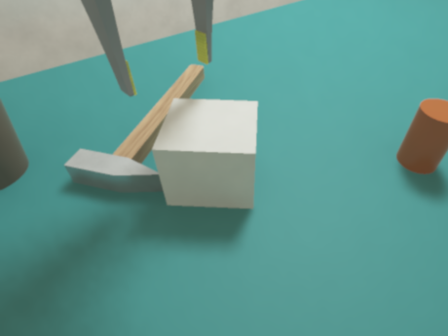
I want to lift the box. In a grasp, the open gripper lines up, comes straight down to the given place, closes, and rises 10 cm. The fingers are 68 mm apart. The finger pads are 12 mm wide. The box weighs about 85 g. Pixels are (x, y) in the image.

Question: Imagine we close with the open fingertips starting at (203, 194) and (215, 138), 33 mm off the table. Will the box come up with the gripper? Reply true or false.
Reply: false
